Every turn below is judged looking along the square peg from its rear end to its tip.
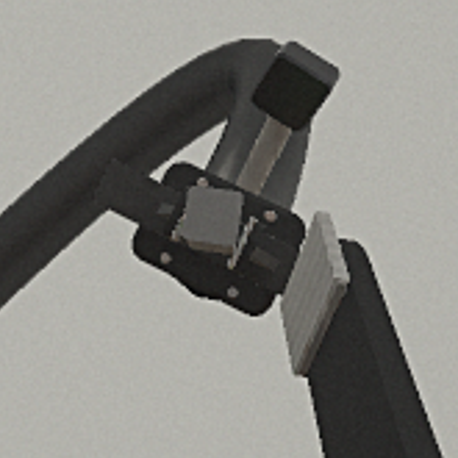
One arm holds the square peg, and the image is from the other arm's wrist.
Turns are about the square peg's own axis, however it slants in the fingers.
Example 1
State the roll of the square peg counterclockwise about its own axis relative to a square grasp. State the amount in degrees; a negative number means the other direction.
-18
